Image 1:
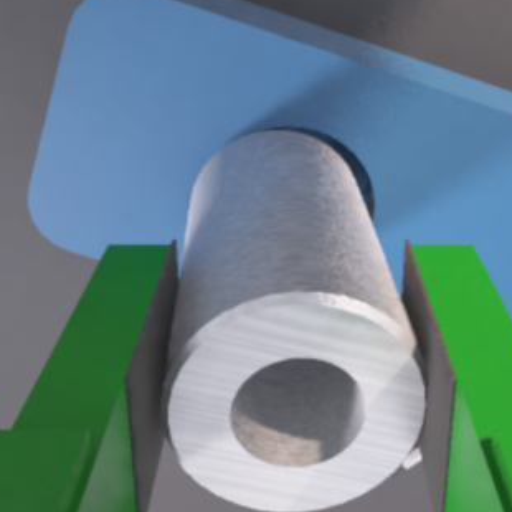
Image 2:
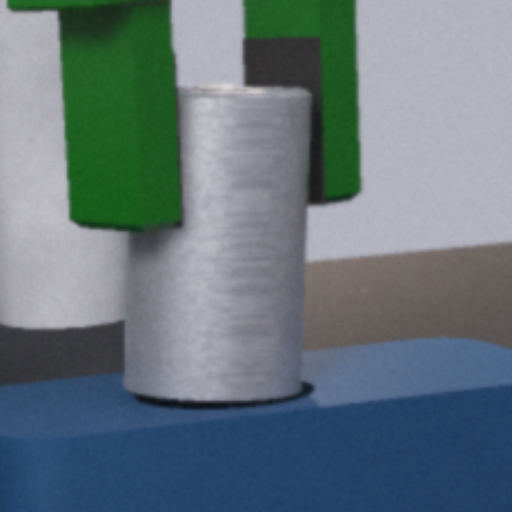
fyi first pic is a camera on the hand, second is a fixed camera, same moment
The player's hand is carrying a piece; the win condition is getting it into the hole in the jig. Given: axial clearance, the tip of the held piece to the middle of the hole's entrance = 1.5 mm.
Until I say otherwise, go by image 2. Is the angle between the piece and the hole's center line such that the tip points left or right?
left
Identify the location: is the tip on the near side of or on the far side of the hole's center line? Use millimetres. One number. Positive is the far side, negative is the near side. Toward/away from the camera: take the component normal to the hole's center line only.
-2
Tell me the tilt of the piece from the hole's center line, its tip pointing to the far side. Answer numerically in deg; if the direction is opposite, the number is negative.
-2
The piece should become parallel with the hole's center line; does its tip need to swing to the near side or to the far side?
far side
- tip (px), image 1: (275, 209)
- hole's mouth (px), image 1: (289, 207)
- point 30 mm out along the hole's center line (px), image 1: (289, 279)
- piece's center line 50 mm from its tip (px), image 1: (292, 357)
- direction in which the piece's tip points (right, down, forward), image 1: [-0.07, -0.33, 0.94]
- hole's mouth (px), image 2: (224, 392)
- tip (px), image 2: (212, 387)
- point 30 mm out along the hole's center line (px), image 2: (219, 250)
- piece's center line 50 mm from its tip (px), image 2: (218, 147)
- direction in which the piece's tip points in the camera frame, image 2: [0.00, 0.98, 0.20]
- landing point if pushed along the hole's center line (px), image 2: (212, 394)
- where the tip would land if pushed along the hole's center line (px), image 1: (275, 206)
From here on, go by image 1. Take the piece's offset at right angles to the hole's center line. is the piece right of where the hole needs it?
no
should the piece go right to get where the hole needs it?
yes
